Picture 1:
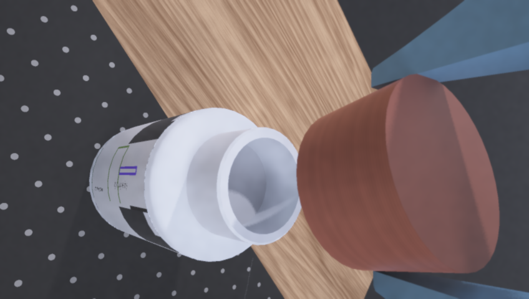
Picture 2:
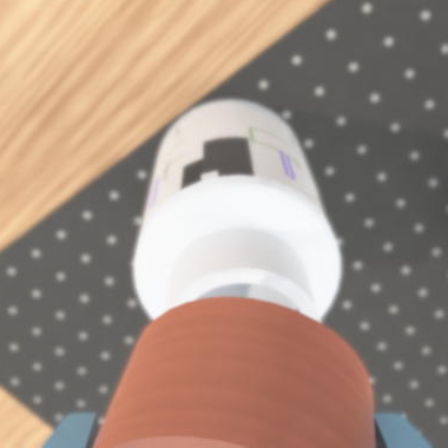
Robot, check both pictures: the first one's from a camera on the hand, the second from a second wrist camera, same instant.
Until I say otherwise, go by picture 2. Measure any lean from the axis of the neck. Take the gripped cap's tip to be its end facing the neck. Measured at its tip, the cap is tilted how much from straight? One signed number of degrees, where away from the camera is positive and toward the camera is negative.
-5°
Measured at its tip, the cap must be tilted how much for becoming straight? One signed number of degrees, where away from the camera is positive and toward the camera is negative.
+5°
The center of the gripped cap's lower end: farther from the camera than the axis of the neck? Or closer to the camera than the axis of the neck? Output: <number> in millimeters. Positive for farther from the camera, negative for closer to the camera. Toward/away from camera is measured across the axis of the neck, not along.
-9.0
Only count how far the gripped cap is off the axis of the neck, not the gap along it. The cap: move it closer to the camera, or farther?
Farther
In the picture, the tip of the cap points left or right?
right
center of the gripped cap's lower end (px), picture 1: (355, 187)
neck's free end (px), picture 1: (267, 185)
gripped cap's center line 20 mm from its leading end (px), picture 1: (437, 169)
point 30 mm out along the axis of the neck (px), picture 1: (366, 190)
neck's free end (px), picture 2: (241, 336)
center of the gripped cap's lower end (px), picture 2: (248, 386)
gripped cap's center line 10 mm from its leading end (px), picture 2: (237, 444)
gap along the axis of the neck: 21.7 mm
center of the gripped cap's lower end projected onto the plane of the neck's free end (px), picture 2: (241, 299)
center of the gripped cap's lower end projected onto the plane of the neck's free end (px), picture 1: (290, 184)
